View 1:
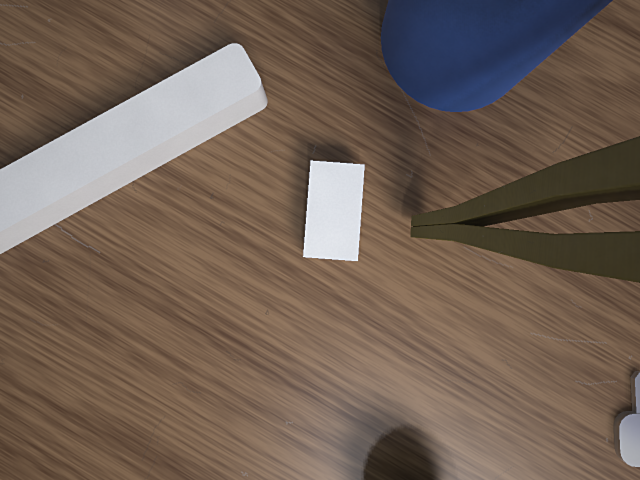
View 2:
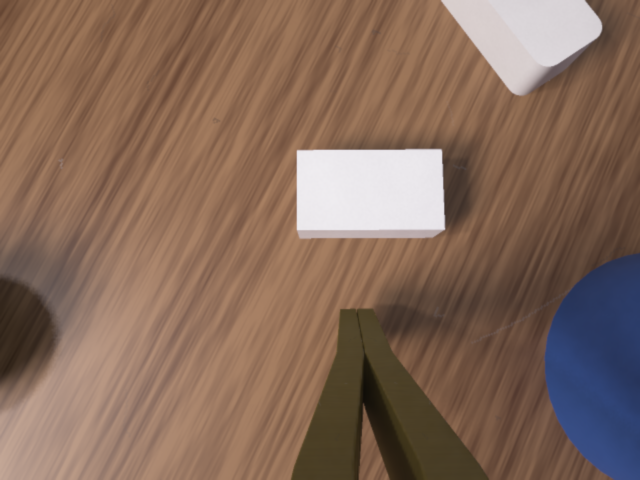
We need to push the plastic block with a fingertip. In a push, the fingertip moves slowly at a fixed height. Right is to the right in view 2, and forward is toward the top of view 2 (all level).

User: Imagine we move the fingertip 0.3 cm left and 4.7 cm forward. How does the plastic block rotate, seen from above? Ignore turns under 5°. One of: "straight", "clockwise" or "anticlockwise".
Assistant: clockwise

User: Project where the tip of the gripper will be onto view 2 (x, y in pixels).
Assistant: [344, 183]
